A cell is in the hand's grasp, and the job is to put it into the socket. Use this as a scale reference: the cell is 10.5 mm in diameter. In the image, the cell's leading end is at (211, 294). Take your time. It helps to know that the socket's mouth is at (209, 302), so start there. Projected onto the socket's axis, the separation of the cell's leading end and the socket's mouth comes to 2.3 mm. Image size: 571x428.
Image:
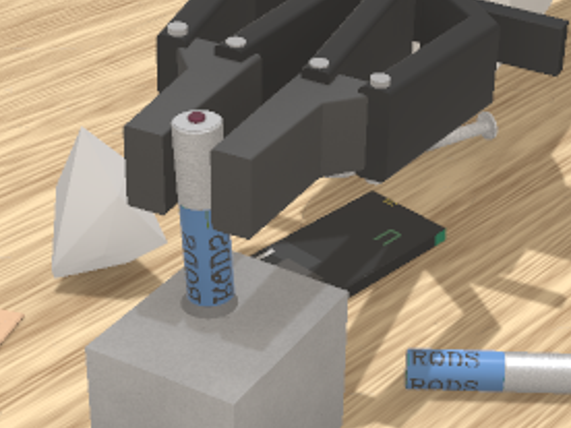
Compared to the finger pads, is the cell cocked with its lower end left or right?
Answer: right
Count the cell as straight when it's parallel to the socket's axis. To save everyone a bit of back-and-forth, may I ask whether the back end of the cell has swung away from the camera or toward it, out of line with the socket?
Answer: Away
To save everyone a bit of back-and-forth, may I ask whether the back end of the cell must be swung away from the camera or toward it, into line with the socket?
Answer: Toward
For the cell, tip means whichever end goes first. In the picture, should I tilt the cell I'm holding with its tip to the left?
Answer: Yes
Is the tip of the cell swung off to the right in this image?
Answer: Yes.
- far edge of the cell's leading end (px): (210, 282)
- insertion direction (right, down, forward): [-0.12, 0.84, 0.52]
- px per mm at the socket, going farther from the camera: 2.6
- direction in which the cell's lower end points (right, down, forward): [-0.06, 0.86, 0.50]
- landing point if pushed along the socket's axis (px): (211, 302)
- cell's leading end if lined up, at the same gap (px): (209, 293)
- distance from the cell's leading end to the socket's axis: 0.5 mm
